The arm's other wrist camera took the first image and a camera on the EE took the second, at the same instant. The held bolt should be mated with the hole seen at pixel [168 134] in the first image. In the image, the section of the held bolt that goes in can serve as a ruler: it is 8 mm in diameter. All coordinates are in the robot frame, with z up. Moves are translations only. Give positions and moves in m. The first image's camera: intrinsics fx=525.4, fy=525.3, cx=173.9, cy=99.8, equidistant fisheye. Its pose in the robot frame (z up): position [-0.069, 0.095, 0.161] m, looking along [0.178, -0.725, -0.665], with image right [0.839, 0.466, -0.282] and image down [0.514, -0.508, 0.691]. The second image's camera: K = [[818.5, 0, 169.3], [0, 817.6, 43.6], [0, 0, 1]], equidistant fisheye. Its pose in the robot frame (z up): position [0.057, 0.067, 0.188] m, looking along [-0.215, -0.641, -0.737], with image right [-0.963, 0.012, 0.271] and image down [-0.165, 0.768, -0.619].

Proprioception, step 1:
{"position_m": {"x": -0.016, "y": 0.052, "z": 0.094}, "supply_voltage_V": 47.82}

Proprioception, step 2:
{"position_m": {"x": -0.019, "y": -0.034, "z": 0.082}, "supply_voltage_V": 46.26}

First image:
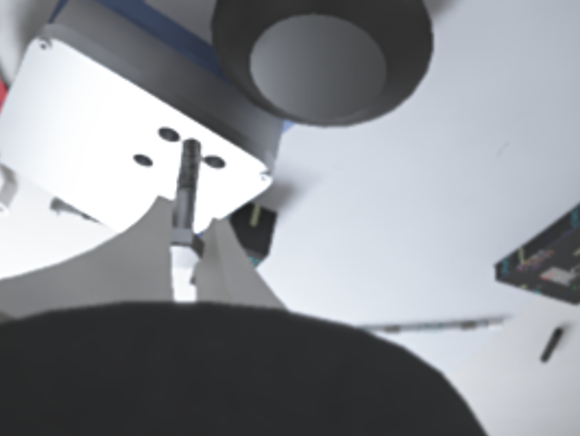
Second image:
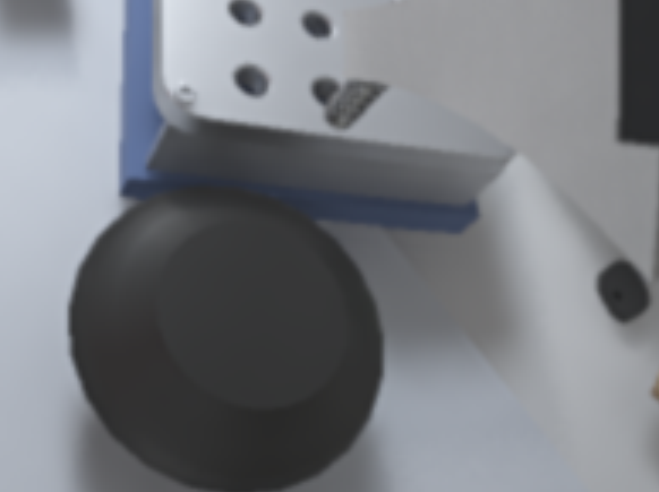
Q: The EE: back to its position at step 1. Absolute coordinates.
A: {"x": -0.016, "y": 0.052, "z": 0.094}
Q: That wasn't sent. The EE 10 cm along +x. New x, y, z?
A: {"x": 0.081, "y": -0.034, "z": 0.082}
